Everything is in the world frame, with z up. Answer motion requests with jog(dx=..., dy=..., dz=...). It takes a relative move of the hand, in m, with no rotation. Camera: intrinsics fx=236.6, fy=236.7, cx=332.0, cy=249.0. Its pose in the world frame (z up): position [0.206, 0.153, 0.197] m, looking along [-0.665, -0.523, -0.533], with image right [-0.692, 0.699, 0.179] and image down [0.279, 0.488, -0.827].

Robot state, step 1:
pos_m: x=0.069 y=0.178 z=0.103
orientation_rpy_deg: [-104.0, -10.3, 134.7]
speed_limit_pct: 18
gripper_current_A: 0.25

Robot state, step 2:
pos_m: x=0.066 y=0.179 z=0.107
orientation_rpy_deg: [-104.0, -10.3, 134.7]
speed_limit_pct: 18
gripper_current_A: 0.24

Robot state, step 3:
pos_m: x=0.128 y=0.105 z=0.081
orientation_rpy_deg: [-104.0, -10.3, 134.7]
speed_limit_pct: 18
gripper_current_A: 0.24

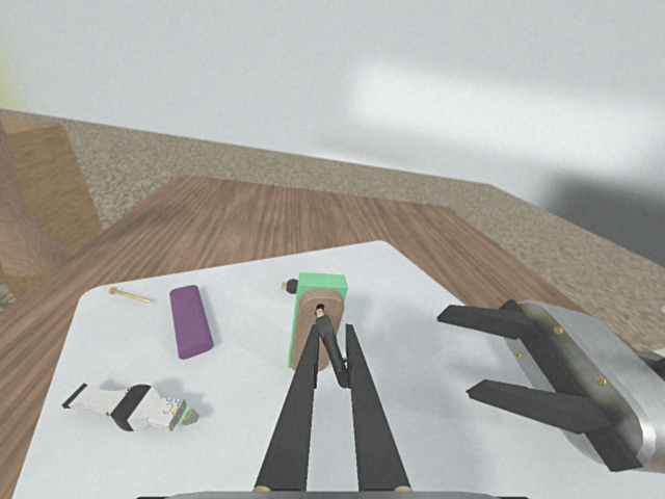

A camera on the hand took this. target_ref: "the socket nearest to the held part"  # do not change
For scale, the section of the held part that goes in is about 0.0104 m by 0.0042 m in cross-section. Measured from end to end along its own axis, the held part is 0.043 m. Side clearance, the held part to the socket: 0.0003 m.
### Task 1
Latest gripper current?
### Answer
0.24 A
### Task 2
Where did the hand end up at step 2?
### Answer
x=0.066 y=0.179 z=0.107
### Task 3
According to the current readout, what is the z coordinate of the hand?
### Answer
0.081
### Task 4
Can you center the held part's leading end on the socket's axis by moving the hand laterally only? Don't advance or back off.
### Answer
jog(dx=0.000, dy=0.000, dz=0.000)
